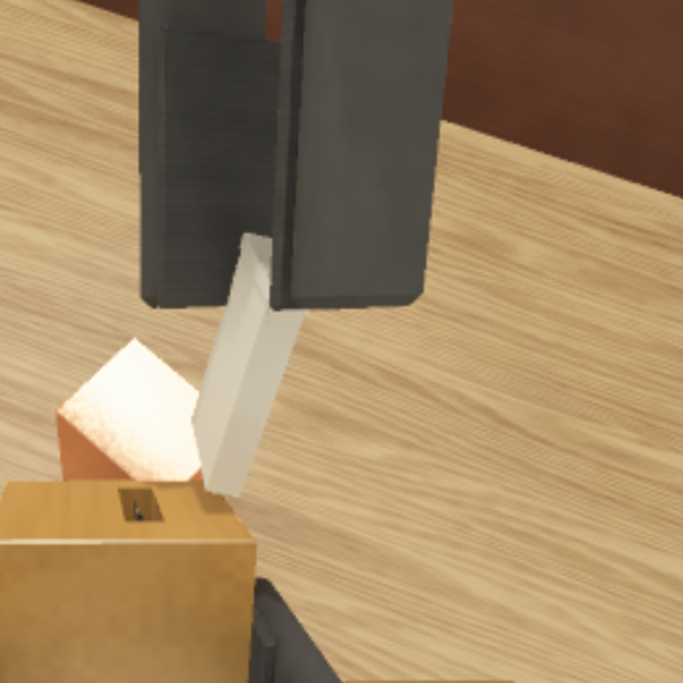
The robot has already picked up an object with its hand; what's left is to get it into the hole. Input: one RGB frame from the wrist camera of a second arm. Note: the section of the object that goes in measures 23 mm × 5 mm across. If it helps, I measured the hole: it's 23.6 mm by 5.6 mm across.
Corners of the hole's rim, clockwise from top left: [117, 487], [151, 487], [165, 522], [125, 522]
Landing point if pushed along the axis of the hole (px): [211, 499]
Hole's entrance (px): [139, 503]

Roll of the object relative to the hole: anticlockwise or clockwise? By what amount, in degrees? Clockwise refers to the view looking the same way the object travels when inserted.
1.3 deg anticlockwise
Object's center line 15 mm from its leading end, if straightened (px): [217, 354]

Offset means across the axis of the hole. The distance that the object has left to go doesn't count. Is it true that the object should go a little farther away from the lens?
No

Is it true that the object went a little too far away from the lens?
Yes

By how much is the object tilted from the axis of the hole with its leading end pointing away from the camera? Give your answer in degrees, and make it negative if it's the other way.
16.0

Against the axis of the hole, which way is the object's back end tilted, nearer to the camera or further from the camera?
Nearer
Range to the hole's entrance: 14.2 cm
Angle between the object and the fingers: 21.7 deg

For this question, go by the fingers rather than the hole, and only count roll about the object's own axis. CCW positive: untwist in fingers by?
+28.9°
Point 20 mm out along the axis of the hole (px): [142, 365]
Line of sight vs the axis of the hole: 77.4 deg
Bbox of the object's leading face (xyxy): [190, 421, 238, 498]
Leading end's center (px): [213, 457]
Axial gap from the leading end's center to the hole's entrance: 0.0063 m
